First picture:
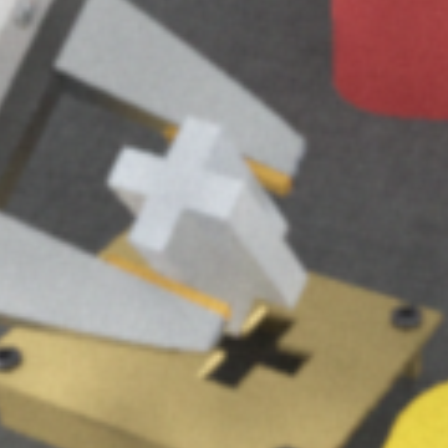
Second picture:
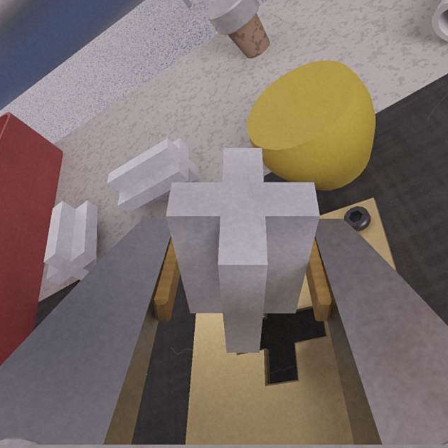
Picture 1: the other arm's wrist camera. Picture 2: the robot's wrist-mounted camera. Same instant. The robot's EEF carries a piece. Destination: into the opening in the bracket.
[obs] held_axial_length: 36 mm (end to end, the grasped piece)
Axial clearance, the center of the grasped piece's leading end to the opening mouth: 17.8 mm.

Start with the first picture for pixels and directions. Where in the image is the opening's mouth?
[250, 347]
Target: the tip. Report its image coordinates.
[247, 275]
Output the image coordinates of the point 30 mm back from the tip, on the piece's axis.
[187, 199]
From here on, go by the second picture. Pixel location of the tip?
[242, 298]
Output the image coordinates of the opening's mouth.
[278, 328]
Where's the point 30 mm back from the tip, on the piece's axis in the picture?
[242, 220]
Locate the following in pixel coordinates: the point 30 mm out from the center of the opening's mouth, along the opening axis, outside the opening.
[209, 283]
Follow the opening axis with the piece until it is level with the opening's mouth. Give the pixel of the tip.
[279, 323]
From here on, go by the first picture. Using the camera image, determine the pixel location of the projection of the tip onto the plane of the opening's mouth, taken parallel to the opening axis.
[253, 350]
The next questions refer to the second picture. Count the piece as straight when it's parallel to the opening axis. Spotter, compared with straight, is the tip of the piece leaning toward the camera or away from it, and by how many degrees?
Away from the camera, 25.2°
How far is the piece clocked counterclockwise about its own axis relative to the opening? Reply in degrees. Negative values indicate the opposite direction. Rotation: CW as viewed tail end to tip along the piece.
0.0
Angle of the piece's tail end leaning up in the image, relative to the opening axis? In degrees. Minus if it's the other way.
20.1
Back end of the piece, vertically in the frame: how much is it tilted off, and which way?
20.1°, up
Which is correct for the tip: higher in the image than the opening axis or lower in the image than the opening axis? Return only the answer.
higher
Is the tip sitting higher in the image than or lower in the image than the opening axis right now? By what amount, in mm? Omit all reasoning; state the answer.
higher, 1.2 mm
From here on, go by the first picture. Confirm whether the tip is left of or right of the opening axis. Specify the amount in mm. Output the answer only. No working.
right, 0.6 mm
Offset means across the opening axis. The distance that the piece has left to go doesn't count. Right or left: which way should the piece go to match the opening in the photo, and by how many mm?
Left, 0.6 mm
